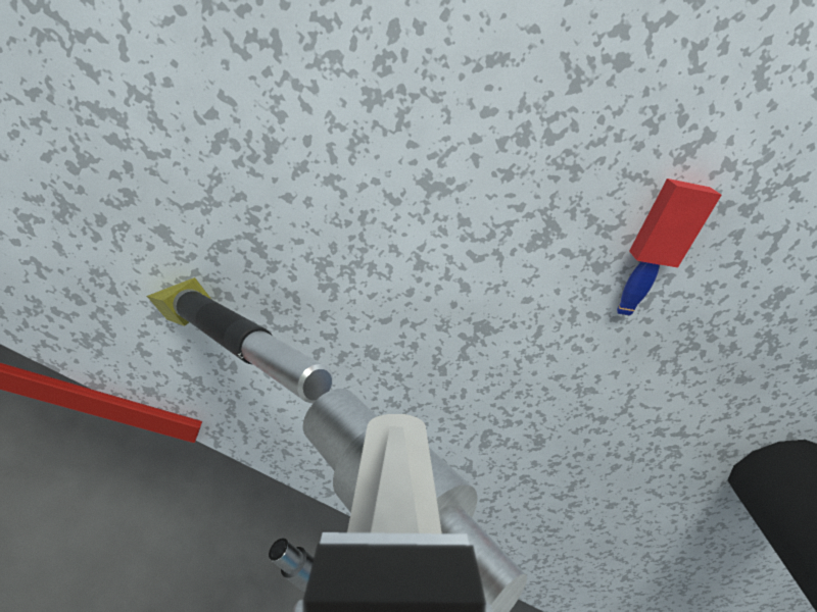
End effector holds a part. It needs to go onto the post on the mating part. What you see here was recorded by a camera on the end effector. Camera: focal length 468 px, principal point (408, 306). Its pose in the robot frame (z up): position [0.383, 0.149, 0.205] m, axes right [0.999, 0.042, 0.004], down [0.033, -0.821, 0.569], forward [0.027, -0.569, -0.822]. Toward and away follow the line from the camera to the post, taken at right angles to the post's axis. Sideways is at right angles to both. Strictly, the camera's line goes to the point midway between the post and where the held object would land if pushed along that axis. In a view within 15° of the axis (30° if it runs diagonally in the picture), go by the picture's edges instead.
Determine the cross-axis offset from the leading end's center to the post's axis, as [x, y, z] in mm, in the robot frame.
[0.9, 5.2, -2.9]

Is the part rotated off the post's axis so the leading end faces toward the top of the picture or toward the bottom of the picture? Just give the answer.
up

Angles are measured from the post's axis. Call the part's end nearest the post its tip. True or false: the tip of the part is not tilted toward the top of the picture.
False

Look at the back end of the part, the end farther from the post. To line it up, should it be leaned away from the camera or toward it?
Toward it

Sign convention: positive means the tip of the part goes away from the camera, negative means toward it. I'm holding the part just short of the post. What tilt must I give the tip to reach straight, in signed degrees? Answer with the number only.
8

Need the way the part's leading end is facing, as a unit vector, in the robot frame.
[-0.62, -0.09, -0.78]

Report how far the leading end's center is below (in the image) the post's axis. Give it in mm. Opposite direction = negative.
5.2

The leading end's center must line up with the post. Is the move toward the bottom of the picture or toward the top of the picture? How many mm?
up, 5.2 mm
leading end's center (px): (330, 414)
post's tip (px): (317, 384)
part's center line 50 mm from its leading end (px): (448, 541)
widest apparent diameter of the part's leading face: 64 px
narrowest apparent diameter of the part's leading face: 41 px
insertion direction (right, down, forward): [-0.65, -0.20, 0.74]
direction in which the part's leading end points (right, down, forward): [-0.63, -0.39, 0.67]
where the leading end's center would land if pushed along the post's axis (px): (314, 403)
